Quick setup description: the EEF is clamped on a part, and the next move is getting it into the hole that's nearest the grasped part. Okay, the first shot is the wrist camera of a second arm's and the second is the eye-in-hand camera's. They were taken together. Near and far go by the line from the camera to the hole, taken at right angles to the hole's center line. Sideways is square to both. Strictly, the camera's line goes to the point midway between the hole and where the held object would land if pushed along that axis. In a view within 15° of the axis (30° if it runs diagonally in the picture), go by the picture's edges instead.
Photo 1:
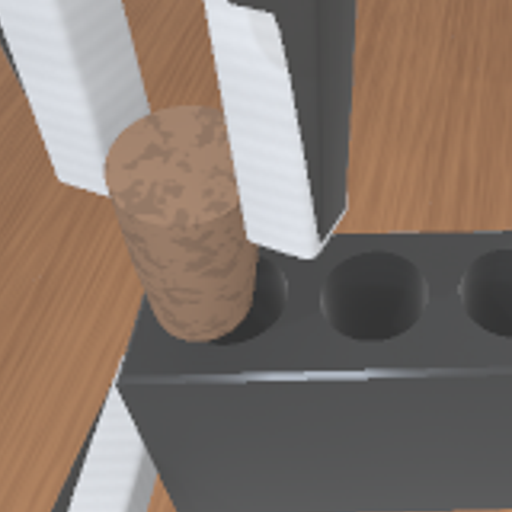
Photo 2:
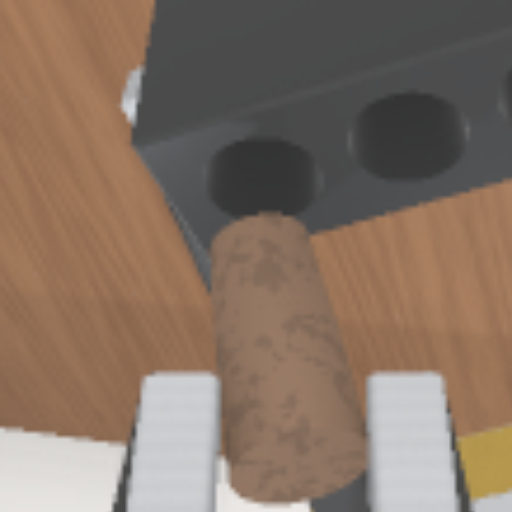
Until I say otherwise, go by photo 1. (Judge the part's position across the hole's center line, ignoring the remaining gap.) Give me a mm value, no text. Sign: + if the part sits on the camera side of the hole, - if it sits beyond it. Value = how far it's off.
3
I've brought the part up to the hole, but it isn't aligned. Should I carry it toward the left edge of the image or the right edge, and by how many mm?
The right edge, 4 mm
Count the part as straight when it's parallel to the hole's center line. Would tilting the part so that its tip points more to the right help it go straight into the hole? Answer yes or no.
yes
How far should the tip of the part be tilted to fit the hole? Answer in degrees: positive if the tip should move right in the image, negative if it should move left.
+4°
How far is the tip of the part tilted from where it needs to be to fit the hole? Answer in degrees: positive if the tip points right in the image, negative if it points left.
-4°
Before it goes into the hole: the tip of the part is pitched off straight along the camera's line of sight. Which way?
Away from the lens
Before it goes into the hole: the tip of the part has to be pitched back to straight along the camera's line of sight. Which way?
Toward the lens
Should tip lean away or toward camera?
toward
